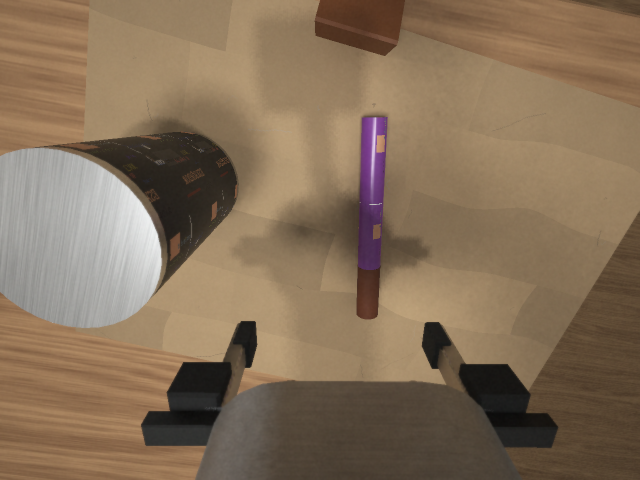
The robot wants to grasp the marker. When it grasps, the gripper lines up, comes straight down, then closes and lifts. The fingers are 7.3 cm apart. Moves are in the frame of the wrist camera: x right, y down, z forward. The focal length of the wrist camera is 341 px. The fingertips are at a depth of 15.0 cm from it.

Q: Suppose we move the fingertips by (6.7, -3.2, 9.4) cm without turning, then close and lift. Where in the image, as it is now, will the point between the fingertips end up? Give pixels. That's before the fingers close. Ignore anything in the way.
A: (425, 253)

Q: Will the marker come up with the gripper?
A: No

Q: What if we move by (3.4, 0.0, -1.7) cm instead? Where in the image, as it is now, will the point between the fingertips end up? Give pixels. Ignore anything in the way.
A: (428, 345)

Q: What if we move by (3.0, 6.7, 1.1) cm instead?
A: (403, 469)

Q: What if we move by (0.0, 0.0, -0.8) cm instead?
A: (341, 338)

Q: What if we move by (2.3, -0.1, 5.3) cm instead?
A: (374, 307)

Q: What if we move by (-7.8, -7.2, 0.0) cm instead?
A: (162, 168)

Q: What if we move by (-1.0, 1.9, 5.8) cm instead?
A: (318, 338)

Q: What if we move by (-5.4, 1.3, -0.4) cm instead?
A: (213, 366)

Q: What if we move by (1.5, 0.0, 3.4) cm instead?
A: (364, 316)
